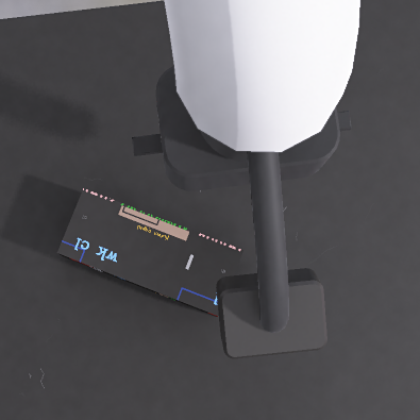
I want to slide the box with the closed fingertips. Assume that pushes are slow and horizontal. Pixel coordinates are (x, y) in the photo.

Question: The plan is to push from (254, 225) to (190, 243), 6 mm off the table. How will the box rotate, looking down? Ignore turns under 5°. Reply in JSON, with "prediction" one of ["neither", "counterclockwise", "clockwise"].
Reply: {"prediction": "clockwise"}
